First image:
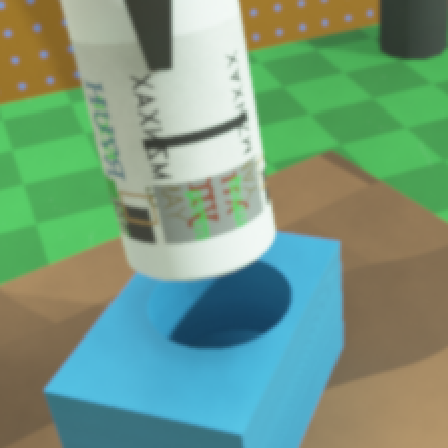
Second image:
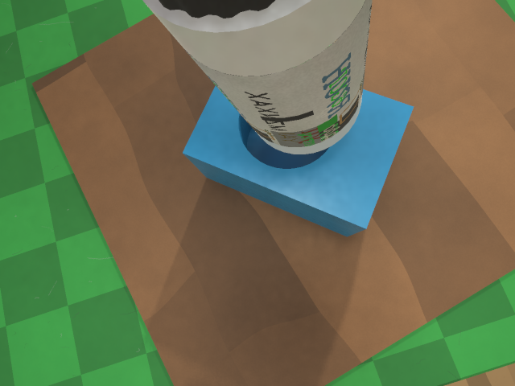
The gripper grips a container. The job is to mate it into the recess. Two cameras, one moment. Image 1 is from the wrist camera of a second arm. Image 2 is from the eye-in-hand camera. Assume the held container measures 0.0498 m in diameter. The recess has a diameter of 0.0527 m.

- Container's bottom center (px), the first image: [202, 247]
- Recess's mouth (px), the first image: [220, 299]
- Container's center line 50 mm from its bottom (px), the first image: [172, 104]
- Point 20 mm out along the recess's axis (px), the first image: [214, 255]
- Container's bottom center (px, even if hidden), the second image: [303, 101]
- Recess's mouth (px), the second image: [287, 121]
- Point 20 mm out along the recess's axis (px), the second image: [287, 104]
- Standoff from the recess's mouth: 28.7 mm
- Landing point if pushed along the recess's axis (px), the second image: [300, 126]
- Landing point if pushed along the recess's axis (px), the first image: [212, 312]
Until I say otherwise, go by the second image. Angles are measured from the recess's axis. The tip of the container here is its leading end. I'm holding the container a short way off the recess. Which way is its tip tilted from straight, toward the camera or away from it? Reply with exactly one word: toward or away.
away
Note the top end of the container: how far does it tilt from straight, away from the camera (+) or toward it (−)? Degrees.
-4°
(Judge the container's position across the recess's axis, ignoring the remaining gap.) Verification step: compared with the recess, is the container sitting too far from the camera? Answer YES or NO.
NO
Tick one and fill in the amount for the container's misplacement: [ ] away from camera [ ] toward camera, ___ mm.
Toward camera, 2.6 mm
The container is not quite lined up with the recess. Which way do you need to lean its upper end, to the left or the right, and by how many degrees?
To the right, 9°
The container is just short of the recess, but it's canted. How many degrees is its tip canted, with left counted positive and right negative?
-9°
